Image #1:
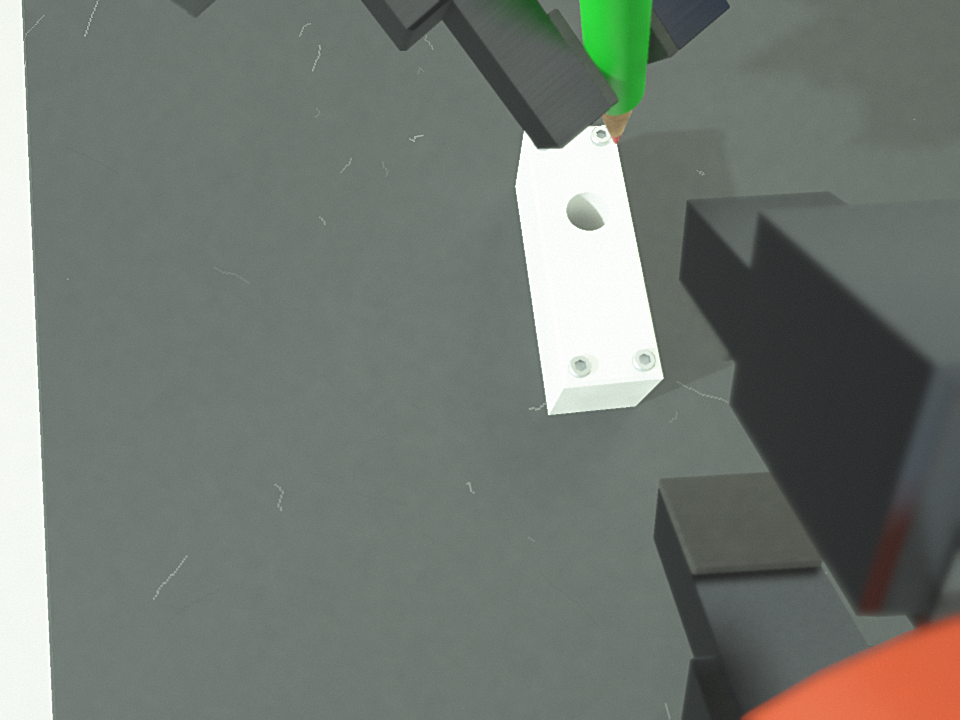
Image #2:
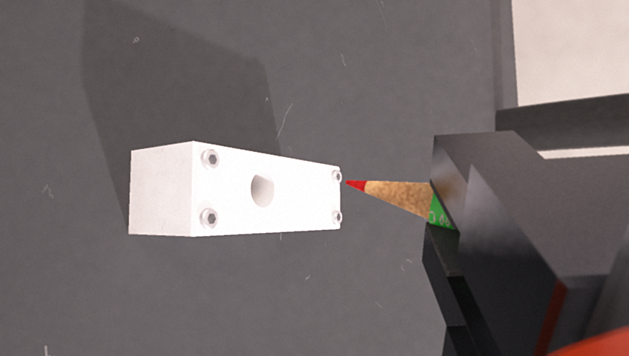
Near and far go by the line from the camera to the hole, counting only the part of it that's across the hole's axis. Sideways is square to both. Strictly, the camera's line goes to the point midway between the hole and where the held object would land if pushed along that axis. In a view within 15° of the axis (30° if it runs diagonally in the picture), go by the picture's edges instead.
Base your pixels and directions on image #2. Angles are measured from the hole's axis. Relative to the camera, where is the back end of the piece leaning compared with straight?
Away from the camera
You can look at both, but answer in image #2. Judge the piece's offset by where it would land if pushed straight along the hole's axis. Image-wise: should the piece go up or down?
Down
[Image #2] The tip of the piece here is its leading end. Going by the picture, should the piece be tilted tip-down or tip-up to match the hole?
tip-down
